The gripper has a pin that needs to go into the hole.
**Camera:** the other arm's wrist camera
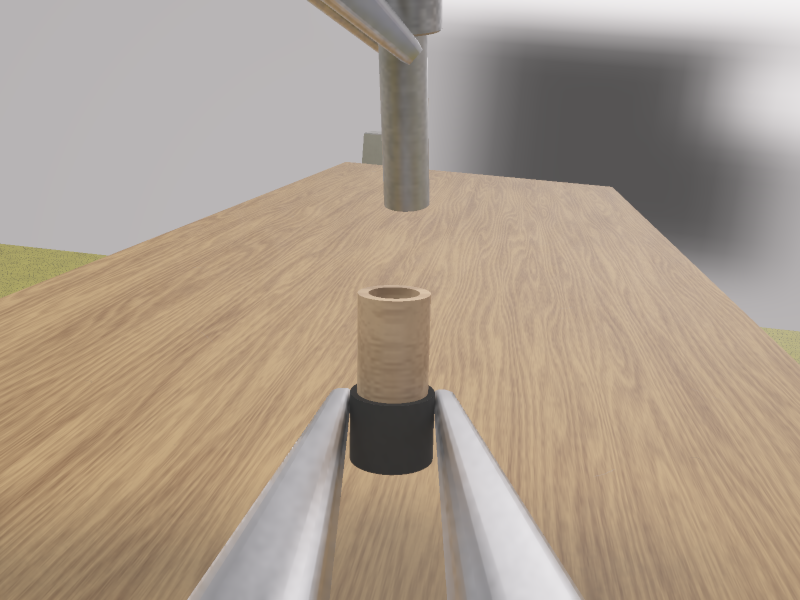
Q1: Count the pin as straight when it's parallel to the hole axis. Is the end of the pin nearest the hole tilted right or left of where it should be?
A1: right

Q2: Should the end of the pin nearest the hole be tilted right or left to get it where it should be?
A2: left

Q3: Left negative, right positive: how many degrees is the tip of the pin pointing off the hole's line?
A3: 3°

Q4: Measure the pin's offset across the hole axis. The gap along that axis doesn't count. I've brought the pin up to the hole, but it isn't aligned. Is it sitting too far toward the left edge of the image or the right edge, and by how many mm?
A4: The right edge, 2.4 mm

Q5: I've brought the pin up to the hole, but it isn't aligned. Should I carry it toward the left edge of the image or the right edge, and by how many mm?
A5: The left edge, 2.4 mm

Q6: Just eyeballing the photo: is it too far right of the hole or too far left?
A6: It's too far right.

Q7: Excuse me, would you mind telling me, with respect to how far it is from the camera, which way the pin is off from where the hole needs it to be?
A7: Too far from the camera

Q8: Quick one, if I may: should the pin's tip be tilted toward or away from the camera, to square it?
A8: Toward
